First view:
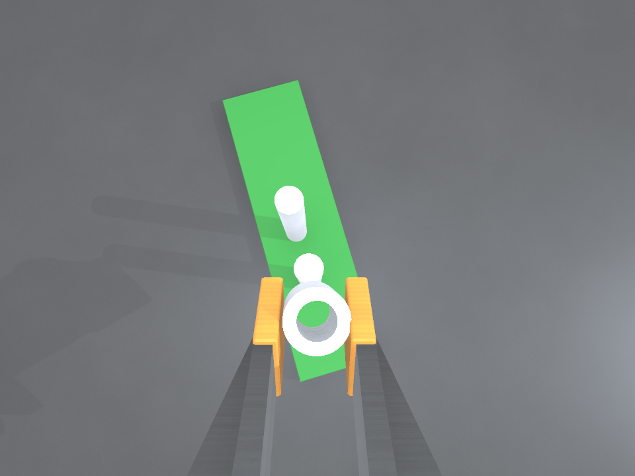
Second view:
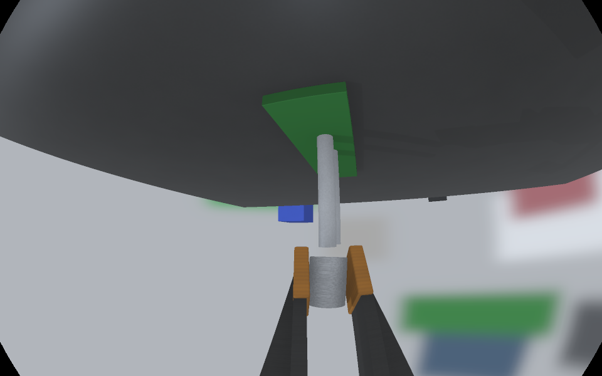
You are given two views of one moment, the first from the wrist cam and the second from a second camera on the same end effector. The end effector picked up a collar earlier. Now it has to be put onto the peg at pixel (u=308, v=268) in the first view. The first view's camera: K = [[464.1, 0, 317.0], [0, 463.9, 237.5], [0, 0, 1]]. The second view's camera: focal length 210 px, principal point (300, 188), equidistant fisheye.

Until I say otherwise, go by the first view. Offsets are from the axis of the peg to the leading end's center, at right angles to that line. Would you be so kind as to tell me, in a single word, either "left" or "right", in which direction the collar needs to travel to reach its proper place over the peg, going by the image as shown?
left
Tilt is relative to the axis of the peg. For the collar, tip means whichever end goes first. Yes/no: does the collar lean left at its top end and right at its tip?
no
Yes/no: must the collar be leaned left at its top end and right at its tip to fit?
yes
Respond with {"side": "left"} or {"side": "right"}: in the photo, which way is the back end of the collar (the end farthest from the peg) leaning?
{"side": "right"}
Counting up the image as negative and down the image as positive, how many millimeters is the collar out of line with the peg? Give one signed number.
+12.4 mm
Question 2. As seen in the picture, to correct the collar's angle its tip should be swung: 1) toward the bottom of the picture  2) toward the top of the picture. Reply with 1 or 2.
1
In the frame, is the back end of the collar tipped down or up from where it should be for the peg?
down
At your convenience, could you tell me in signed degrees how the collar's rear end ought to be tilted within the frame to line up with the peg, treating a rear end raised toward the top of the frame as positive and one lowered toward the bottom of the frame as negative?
+7°
